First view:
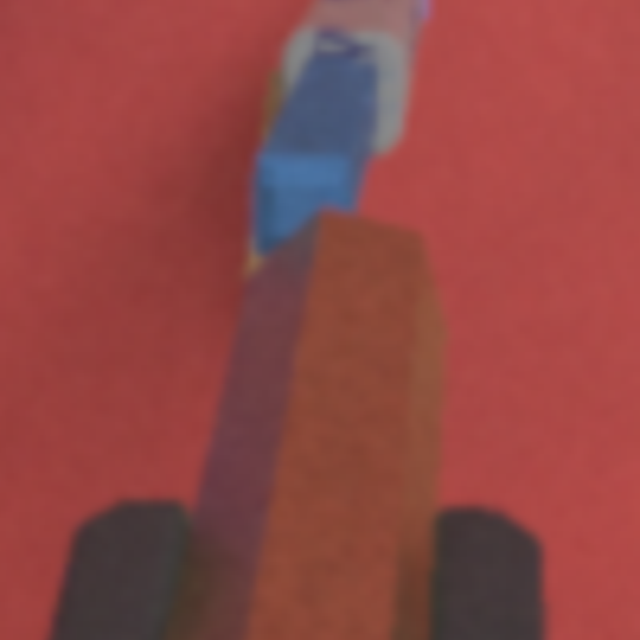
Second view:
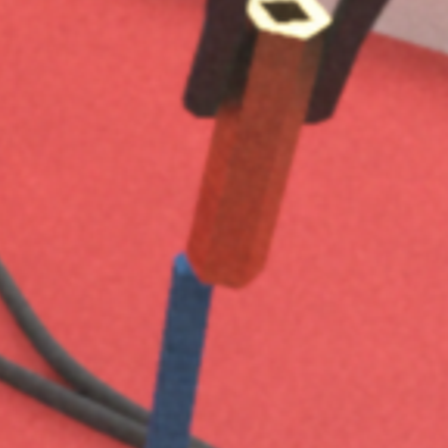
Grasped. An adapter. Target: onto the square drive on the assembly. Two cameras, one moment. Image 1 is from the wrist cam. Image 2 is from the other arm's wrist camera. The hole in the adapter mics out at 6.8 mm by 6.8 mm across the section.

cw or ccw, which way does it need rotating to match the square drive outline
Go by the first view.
cw
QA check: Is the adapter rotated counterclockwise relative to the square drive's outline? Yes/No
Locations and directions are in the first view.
Yes
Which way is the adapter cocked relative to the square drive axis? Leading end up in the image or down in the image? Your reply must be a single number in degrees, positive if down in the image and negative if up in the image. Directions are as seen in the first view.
-14
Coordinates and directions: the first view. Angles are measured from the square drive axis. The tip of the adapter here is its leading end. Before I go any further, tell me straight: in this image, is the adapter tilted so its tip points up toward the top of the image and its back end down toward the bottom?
Yes
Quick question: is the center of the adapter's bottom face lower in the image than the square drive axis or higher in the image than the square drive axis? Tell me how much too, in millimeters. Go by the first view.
Lower, 5.2 mm
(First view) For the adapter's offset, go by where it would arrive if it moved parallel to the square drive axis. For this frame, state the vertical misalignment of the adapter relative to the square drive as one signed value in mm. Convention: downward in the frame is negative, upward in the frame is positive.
-5.2 mm
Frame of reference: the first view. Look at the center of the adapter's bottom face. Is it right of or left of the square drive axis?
Right
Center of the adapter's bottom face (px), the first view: (348, 299)
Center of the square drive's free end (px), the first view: (298, 211)
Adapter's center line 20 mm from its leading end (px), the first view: (324, 471)
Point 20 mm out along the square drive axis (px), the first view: (271, 284)
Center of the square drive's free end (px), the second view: (195, 257)
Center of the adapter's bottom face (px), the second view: (224, 264)
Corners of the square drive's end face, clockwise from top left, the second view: (178, 249), (207, 250), (213, 265), (183, 264)
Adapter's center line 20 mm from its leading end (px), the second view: (247, 168)
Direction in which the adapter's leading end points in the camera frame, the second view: [-0.20, 0.81, 0.55]
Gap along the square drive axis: 1.6 mm
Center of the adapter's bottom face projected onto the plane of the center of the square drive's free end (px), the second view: (222, 273)
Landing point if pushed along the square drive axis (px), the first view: (349, 293)
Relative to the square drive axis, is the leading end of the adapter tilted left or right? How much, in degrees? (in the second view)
Left, 3°
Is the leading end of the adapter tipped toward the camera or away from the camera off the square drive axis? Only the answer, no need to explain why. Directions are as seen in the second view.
Away
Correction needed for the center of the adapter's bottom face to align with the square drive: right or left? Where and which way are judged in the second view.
Left
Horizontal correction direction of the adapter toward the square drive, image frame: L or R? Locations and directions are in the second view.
L
